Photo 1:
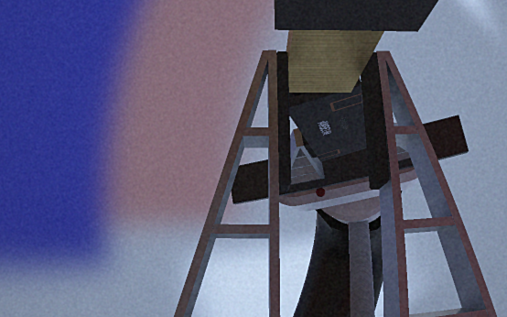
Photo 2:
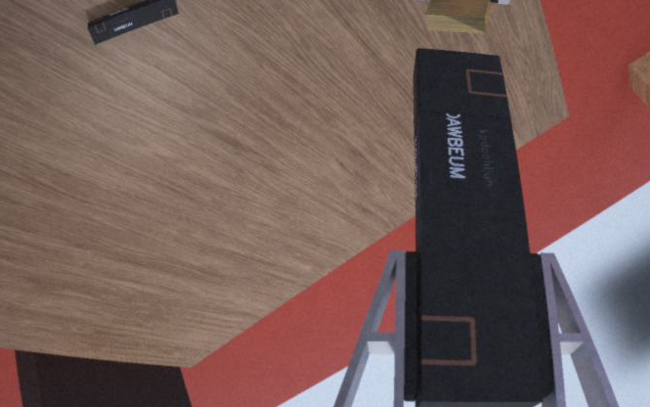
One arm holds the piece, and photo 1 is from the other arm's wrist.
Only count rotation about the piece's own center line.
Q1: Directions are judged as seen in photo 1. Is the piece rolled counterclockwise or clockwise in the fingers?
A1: counterclockwise

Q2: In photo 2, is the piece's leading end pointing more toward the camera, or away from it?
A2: away
